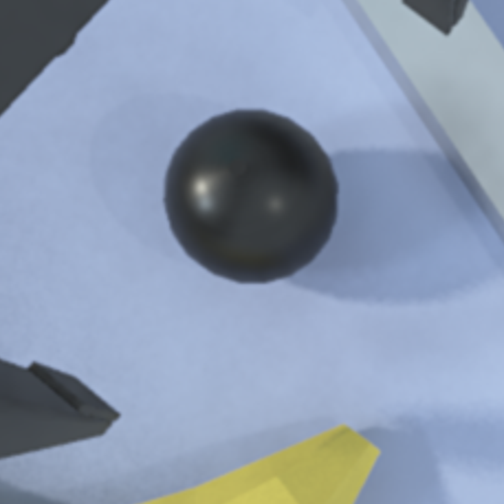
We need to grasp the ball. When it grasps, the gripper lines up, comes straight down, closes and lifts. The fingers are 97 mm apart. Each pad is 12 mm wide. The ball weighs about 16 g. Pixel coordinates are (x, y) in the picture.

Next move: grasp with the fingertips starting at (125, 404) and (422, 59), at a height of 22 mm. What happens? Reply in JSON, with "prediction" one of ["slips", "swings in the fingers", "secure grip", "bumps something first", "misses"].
{"prediction": "secure grip"}
